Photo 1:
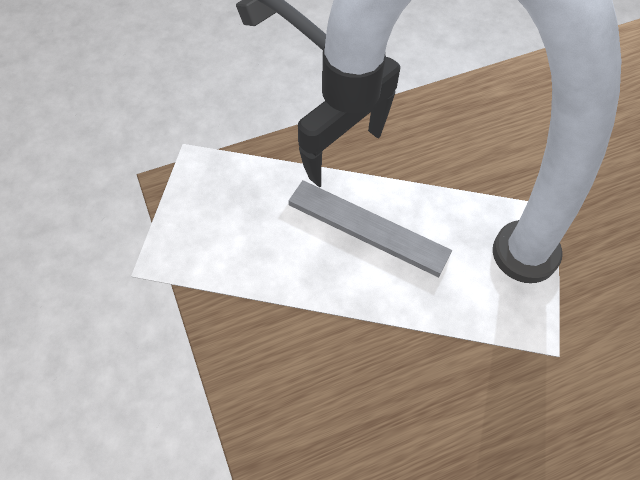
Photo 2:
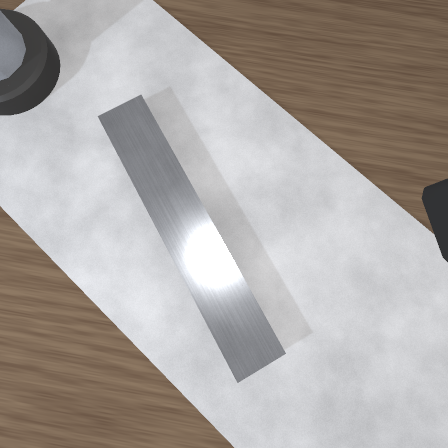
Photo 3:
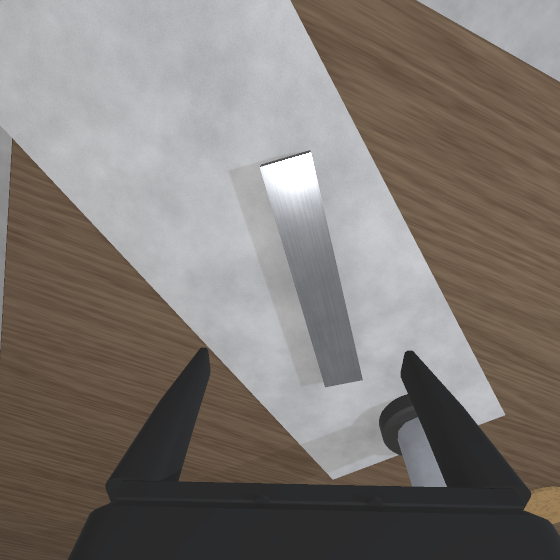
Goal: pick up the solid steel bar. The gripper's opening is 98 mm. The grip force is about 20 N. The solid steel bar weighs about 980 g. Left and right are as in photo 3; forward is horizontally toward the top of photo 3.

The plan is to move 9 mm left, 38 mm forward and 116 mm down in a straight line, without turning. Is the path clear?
Yes.
